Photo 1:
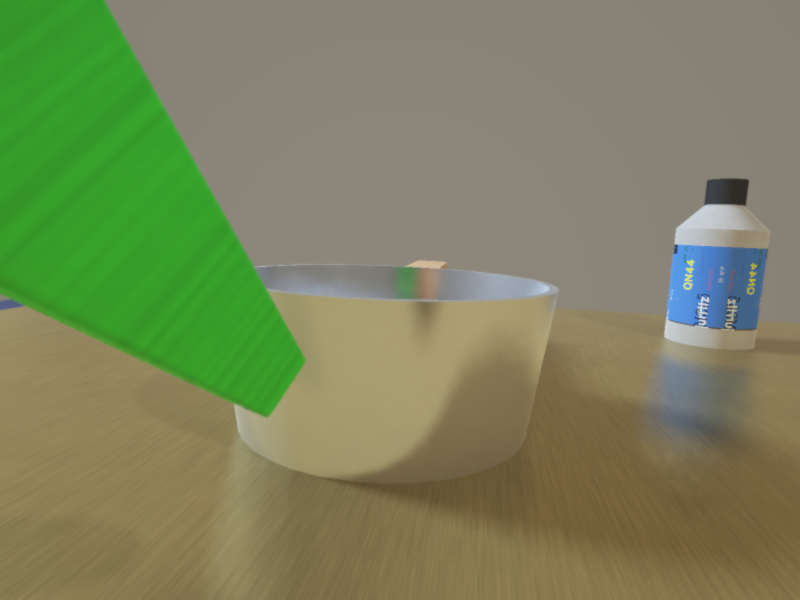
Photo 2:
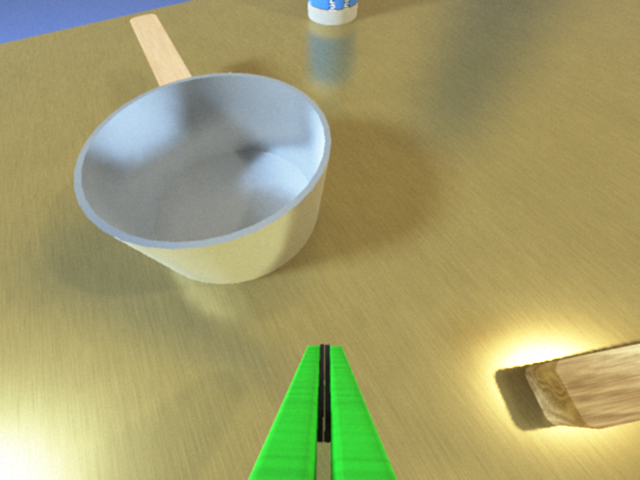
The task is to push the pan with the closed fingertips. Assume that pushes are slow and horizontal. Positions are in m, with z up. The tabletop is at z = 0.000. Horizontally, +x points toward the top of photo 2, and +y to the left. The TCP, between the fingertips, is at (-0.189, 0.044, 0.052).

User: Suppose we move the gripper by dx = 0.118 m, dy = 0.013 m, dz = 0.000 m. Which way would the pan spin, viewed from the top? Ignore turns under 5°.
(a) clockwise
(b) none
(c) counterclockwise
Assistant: c
